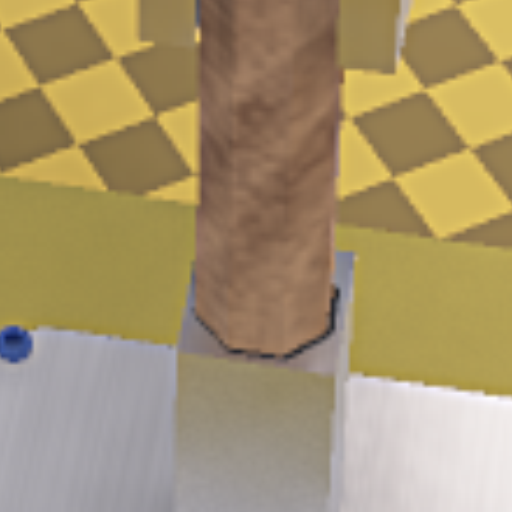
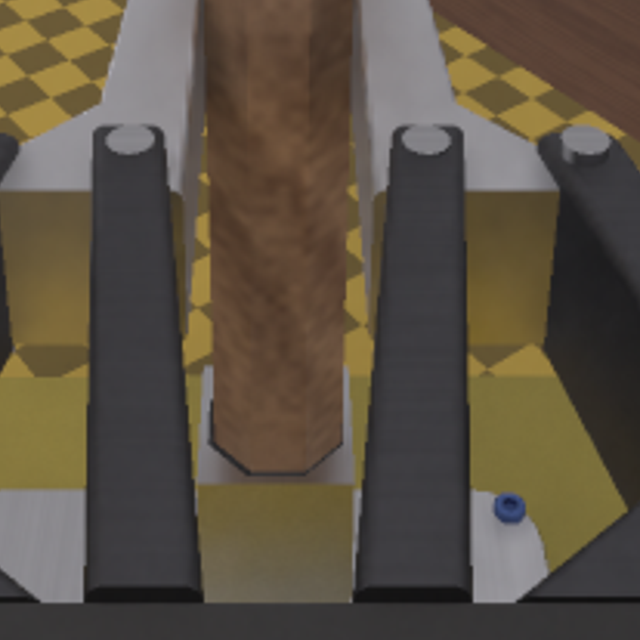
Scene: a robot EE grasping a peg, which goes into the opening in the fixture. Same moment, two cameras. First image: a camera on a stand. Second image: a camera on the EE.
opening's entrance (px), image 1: (266, 301)
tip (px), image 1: (264, 300)
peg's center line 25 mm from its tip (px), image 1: (268, 180)
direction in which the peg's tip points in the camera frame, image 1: [0.08, 0.76, 0.65]
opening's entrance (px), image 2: (275, 422)
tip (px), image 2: (278, 421)
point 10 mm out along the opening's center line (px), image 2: (275, 369)
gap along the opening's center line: 0.2 mm
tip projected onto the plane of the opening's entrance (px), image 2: (278, 422)
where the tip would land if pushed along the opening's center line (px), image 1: (264, 301)
